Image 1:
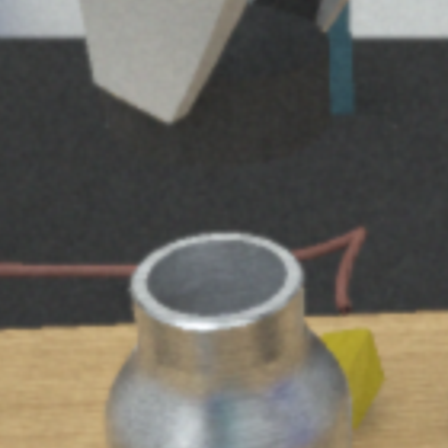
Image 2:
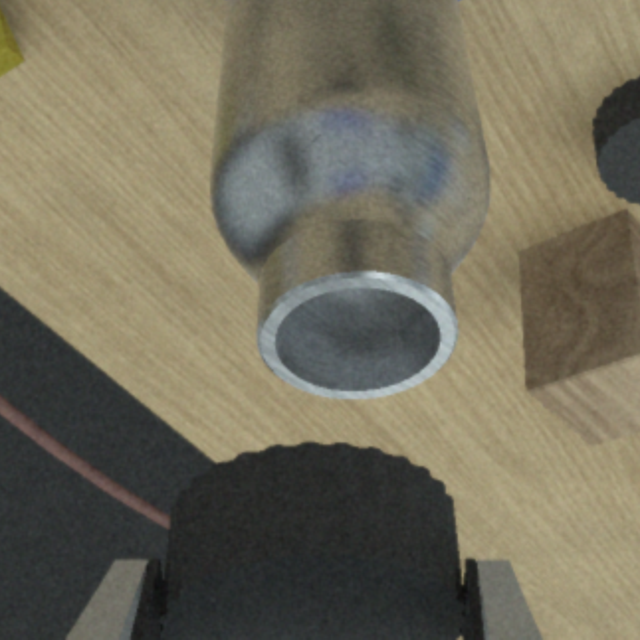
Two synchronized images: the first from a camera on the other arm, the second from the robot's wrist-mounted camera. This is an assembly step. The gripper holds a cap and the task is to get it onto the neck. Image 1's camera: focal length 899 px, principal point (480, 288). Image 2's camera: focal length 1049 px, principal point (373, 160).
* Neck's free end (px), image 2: (358, 342)
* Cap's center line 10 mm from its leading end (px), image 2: (314, 592)
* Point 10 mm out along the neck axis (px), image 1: (213, 230)
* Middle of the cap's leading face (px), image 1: (221, 118)
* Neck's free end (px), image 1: (218, 275)
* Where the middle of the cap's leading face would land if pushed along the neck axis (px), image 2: (312, 347)
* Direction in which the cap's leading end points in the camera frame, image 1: [-0.08, 0.82, 0.57]
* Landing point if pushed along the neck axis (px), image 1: (233, 256)
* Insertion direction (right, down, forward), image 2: [-0.05, -0.67, 0.74]
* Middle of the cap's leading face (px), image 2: (313, 520)
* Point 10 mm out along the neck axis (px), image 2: (360, 396)
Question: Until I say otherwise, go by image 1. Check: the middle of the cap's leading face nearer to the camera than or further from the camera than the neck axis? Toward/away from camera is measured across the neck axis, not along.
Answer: Further
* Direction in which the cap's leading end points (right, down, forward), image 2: [-0.05, -0.67, 0.74]
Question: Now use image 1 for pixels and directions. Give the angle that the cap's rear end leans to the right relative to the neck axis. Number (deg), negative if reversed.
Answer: 0
